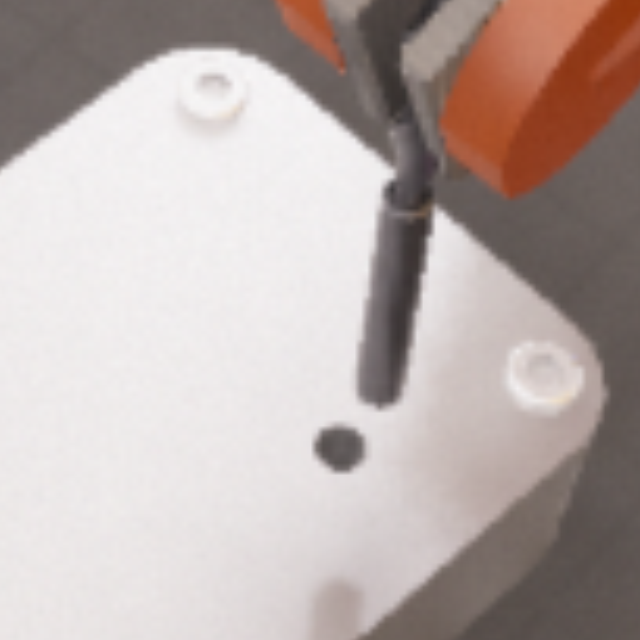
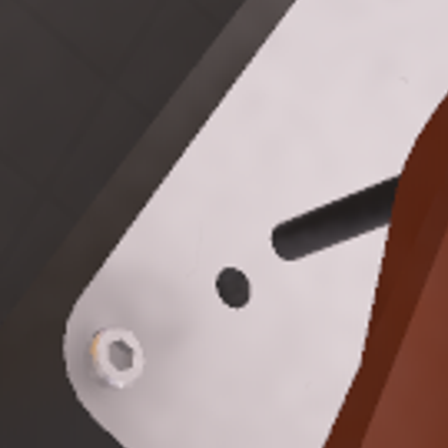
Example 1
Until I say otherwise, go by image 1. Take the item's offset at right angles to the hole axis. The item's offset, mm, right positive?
1.6 mm

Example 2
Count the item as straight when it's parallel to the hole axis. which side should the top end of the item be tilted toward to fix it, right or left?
right

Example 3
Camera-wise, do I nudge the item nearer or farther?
farther

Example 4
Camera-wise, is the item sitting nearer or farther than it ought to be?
nearer
